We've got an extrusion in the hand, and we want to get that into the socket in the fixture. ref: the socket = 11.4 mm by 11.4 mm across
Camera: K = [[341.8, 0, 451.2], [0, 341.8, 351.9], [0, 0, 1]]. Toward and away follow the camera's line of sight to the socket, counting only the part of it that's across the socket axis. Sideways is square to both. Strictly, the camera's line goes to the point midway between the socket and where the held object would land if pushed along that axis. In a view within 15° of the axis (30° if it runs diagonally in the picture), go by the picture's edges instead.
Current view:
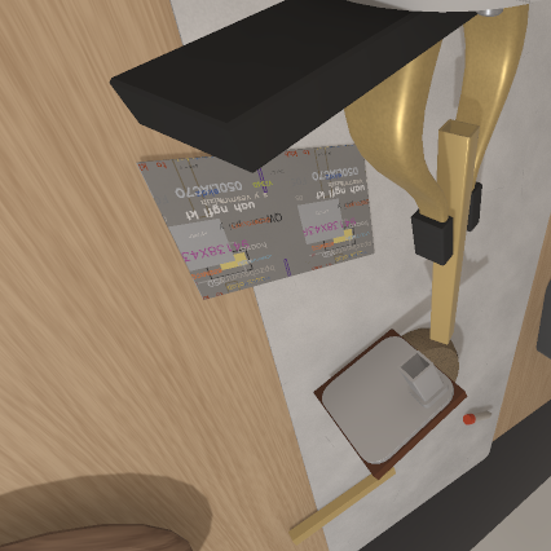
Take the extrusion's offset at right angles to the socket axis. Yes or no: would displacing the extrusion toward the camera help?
Yes
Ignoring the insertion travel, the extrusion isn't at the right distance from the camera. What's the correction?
Bring it closer to the camera.
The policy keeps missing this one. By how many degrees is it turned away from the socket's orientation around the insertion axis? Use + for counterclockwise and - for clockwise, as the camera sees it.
29°
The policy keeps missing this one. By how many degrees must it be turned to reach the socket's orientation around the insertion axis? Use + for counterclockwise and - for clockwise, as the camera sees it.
-29°
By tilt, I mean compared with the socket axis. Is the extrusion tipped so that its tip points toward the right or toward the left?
Its tip points toward the left.
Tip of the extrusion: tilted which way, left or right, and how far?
17° to the left
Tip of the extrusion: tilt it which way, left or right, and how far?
17° to the right
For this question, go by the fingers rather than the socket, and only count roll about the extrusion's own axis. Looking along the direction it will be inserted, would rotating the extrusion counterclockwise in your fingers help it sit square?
No
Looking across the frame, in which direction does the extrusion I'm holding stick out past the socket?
To the right.
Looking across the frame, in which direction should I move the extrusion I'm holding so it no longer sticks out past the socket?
To the left.
